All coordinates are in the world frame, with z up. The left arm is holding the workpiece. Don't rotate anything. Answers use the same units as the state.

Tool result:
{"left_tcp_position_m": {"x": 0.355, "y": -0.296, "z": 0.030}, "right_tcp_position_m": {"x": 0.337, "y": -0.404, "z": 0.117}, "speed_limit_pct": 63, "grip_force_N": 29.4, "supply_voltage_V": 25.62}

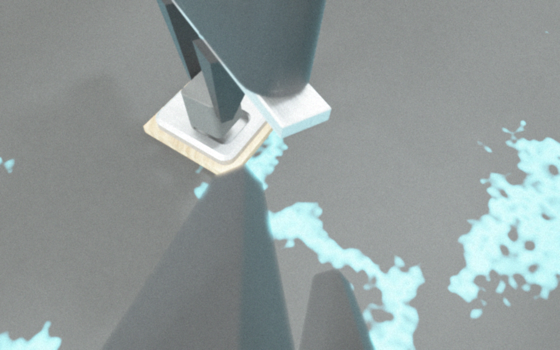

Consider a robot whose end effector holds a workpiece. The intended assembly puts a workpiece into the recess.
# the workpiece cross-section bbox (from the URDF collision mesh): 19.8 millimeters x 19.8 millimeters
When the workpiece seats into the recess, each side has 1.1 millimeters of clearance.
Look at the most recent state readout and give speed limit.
63%
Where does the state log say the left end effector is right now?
{"x": 0.355, "y": -0.296, "z": 0.030}
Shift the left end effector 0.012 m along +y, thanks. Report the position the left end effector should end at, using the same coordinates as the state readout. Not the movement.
{"x": 0.355, "y": -0.284, "z": 0.030}
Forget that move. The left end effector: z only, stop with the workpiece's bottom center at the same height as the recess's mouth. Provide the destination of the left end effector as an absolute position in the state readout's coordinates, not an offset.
{"x": 0.355, "y": -0.296, "z": 0.026}
